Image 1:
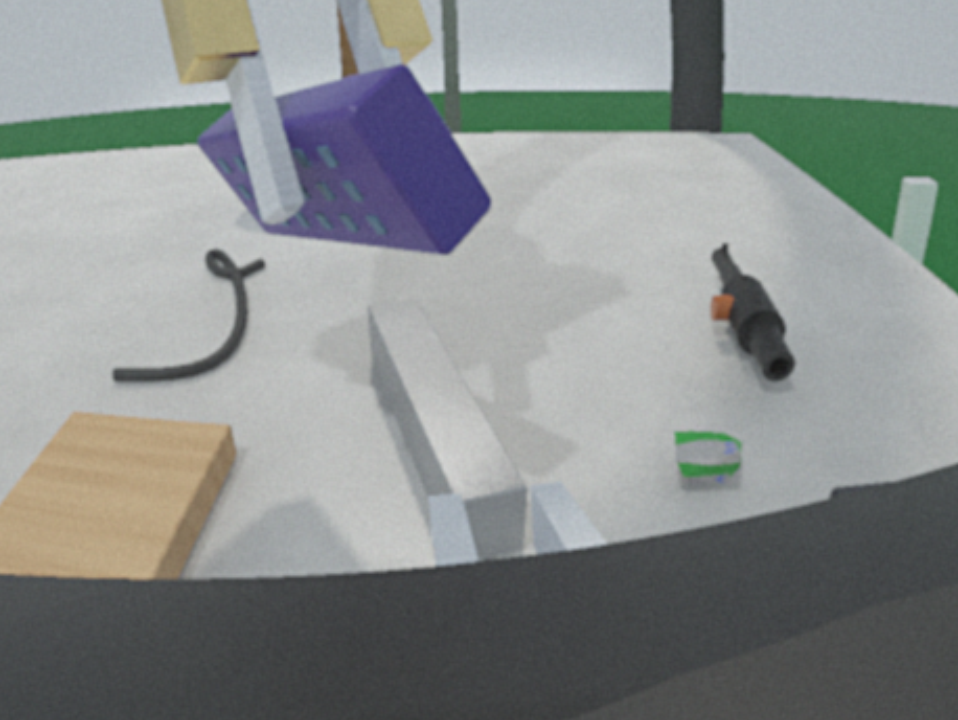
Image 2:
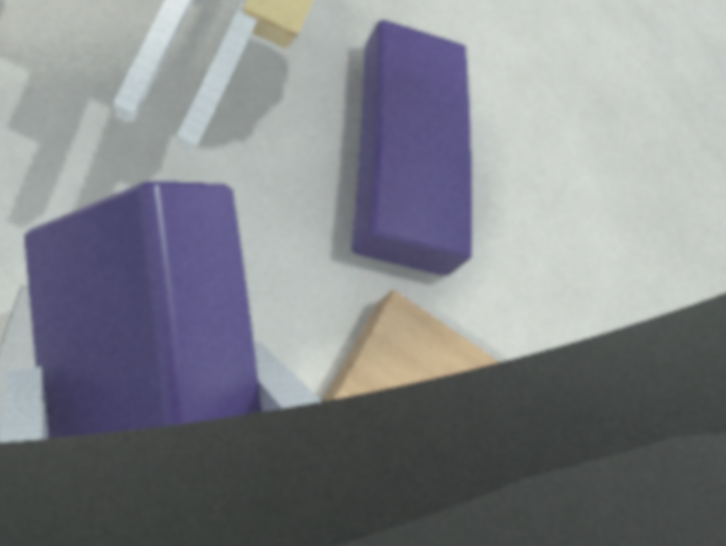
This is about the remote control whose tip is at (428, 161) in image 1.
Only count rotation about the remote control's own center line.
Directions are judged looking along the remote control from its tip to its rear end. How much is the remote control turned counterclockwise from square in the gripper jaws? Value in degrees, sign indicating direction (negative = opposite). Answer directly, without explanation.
31
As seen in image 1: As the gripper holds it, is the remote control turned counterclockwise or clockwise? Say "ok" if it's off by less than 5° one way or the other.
counterclockwise
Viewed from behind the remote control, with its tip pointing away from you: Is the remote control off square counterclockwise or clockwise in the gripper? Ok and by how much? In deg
clockwise, 31°
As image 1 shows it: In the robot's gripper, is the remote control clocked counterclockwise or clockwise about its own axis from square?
counterclockwise
